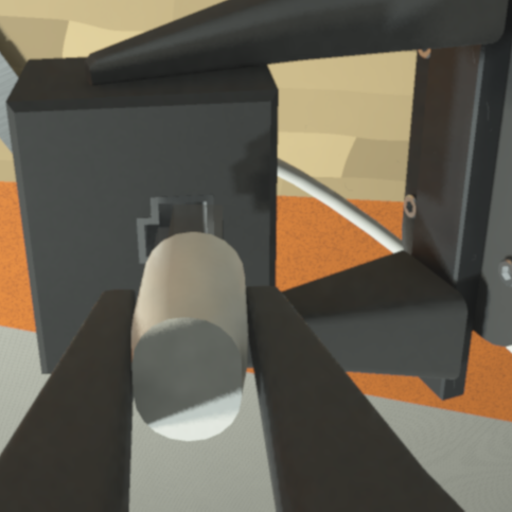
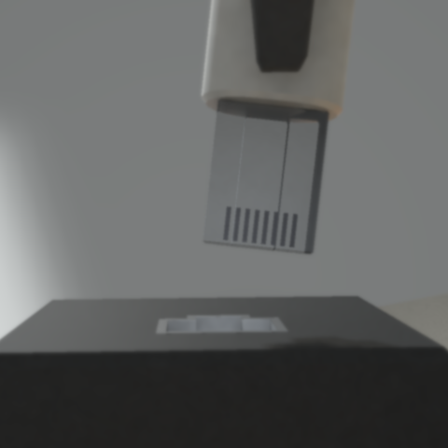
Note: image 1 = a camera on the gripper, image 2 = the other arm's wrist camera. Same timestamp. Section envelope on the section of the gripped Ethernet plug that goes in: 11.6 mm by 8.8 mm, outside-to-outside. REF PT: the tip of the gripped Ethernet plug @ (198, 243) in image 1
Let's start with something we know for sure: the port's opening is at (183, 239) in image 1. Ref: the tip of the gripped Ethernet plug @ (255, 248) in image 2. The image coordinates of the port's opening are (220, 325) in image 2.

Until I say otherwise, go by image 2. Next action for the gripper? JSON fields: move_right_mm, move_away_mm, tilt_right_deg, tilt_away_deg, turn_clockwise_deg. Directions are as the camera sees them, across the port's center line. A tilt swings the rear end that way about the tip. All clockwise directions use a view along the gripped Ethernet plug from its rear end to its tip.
{"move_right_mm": -3.9, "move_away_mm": 1.7, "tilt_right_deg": -6, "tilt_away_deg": -5, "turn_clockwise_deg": -1}
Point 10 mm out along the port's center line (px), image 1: (185, 273)
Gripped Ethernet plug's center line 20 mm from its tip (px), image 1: (193, 308)
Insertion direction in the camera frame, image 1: [-0.02, -0.42, 0.91]
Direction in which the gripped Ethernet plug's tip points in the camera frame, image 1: [0.06, -0.31, 0.95]
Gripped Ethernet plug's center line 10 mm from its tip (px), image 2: (265, 156)
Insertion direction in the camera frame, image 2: [0.01, 0.99, 0.11]
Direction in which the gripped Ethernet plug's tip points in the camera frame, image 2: [-0.11, 0.99, 0.04]
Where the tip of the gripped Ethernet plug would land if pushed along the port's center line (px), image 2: (255, 328)
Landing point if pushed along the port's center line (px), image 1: (195, 215)
